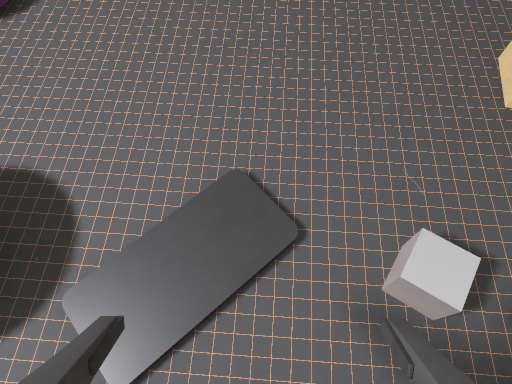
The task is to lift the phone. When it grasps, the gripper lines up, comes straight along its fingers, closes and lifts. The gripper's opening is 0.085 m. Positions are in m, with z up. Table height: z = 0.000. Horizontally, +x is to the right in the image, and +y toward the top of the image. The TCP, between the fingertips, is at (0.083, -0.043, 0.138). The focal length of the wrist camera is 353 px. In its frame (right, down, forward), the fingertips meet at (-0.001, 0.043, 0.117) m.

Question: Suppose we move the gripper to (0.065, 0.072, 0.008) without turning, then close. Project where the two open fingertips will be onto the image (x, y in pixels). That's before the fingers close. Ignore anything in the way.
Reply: (182, 191) and (287, 191)

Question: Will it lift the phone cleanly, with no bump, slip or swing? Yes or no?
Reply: No

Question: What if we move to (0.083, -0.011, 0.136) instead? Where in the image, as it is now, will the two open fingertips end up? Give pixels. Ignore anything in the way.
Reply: (140, 231) and (365, 233)

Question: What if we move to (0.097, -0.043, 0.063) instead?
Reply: (201, 340) and (364, 341)
